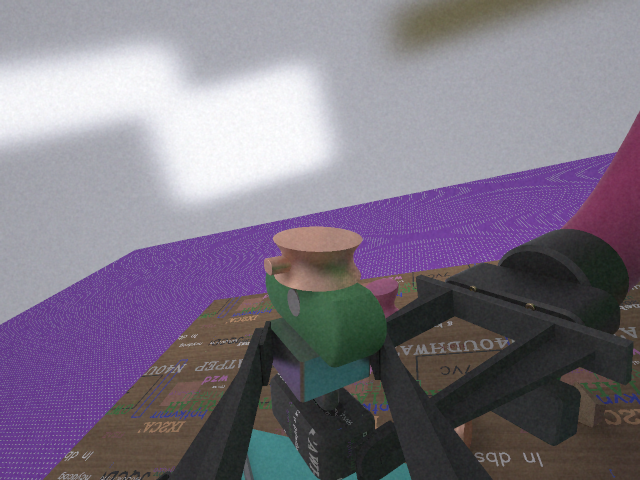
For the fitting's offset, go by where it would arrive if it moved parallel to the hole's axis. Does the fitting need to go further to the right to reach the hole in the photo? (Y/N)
Y
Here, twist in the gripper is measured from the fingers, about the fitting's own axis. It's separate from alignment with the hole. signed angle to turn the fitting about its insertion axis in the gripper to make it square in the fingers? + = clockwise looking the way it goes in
+28°
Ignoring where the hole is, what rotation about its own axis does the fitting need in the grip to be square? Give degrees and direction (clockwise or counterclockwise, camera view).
28° clockwise
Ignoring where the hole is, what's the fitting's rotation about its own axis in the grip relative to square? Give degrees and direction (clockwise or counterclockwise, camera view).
28° counterclockwise
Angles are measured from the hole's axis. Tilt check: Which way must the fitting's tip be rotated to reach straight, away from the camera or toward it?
The tip must be rotated 5° toward the camera.
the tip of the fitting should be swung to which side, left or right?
right
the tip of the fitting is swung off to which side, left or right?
left
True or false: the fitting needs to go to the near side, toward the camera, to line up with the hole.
False
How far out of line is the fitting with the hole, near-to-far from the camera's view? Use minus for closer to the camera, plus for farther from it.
-3 mm
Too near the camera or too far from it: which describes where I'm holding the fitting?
Too near the camera.
